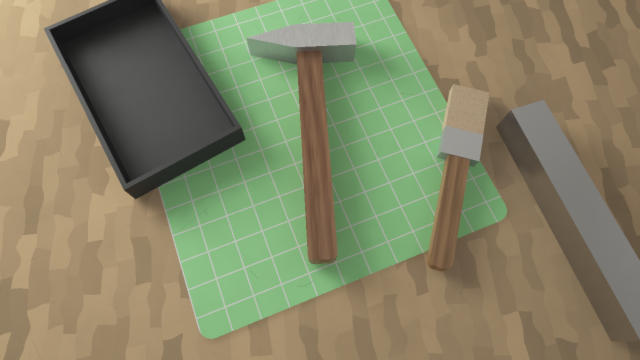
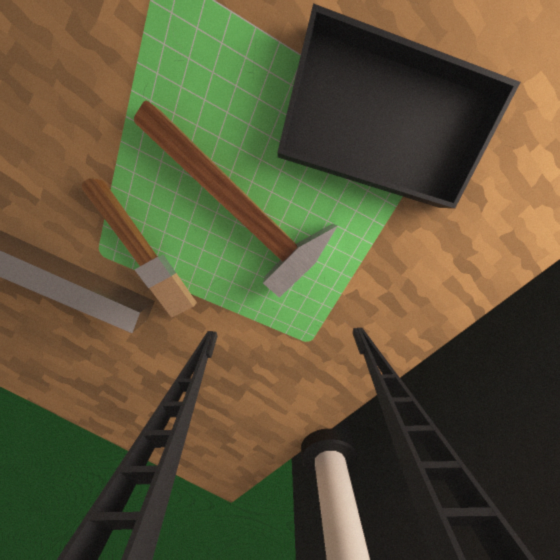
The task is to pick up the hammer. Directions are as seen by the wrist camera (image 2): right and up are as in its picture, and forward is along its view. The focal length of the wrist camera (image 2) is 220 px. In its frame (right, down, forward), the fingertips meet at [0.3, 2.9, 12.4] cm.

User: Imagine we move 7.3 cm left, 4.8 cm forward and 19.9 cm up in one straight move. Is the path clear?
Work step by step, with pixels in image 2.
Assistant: Path of the gripper's tip: [284, 331] to [190, 63]
Height above the table: 15.0 cm to 3.8 cm
Nothing is in the way.
Answer: Yes.
